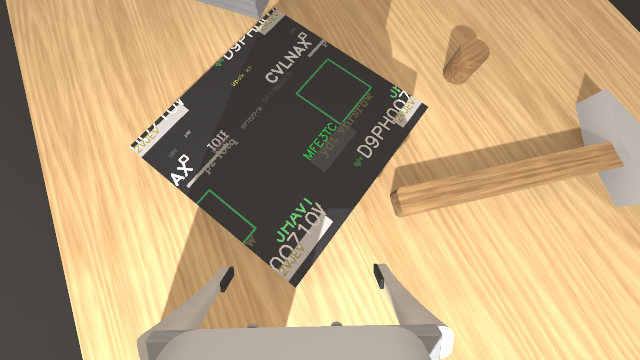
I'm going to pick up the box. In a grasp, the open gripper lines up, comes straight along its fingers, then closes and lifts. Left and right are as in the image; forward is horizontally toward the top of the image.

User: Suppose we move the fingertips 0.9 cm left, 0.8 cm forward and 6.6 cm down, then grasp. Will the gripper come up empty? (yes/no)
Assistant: yes

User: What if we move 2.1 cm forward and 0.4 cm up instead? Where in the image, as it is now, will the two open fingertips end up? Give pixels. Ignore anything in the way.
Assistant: (234, 239) and (373, 237)

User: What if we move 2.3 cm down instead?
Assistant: (244, 266) and (366, 264)

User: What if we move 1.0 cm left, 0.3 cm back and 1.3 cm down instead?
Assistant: (225, 273) and (355, 270)

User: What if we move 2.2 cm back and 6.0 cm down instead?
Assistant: (254, 287) and (359, 285)

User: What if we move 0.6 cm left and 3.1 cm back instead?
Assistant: (221, 320) and (367, 317)

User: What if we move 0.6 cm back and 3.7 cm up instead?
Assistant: (208, 292) and (389, 288)

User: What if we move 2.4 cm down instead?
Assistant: (244, 266) and (366, 264)
